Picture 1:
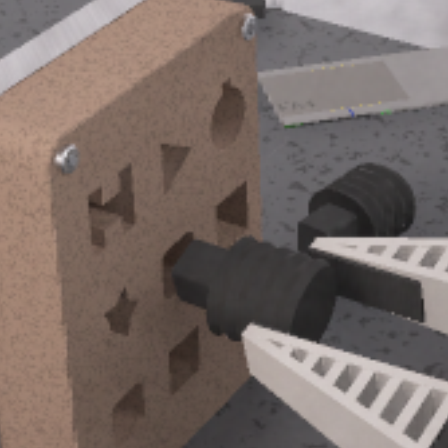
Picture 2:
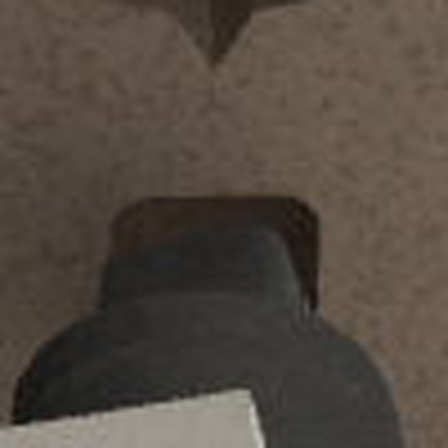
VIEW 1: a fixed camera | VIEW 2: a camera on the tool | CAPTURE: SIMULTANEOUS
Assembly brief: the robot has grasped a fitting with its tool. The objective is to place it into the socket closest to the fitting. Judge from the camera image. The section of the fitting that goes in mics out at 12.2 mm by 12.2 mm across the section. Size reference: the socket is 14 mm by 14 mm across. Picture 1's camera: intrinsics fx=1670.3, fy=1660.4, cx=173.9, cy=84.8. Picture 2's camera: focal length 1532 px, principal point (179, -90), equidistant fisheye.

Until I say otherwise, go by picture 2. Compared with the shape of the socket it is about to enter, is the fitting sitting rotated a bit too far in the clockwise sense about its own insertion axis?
No
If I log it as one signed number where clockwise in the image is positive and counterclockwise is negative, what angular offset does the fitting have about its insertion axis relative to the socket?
-17°
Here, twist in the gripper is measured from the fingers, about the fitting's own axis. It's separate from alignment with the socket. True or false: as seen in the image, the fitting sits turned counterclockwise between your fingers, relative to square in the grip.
True
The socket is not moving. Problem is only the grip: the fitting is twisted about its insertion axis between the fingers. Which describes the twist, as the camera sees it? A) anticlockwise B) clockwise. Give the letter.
A
